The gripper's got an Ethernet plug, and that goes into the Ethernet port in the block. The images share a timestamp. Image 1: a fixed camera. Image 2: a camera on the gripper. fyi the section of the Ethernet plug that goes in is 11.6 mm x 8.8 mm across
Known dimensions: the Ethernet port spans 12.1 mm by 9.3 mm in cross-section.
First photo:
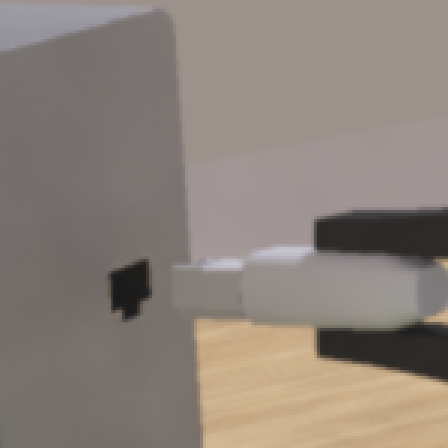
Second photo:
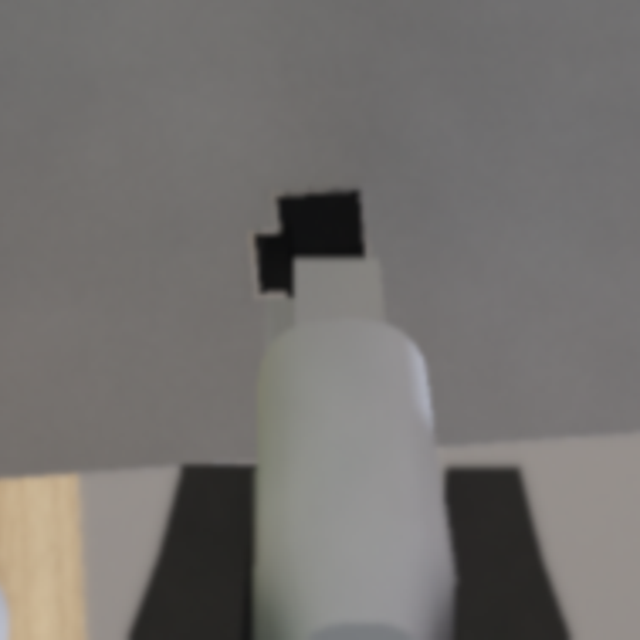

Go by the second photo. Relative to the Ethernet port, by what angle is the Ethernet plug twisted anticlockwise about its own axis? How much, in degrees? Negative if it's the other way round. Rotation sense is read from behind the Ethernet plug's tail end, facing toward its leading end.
-5
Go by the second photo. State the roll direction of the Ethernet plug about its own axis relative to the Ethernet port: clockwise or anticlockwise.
Clockwise
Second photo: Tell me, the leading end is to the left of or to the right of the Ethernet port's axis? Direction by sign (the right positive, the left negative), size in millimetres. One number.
1.1
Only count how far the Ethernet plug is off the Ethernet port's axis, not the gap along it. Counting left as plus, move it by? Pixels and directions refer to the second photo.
1.1 mm
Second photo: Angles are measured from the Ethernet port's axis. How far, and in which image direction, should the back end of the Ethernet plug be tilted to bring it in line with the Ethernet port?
2° to the left
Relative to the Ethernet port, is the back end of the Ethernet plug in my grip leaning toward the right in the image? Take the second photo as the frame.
Yes
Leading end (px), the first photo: (190, 283)
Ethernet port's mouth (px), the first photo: (130, 285)
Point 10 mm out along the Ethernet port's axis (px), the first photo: (179, 288)
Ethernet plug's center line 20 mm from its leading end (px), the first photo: (292, 285)
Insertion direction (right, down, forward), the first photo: [-0.85, -0.02, 0.52]
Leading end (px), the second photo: (336, 325)
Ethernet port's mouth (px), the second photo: (324, 259)
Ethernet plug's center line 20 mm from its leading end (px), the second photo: (344, 459)
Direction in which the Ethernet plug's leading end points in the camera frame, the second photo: [-0.03, -0.23, 0.97]
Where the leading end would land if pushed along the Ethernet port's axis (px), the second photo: (337, 257)
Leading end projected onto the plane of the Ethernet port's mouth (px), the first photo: (129, 278)
